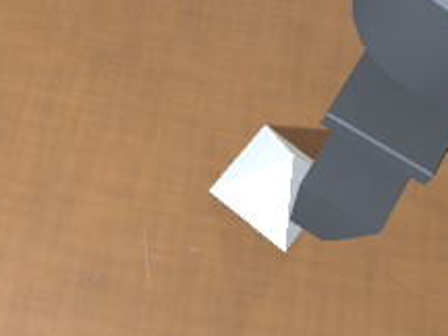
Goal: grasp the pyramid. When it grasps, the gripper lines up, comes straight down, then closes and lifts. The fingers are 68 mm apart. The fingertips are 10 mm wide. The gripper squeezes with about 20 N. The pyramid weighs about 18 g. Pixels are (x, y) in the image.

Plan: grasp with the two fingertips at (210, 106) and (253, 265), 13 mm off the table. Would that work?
No
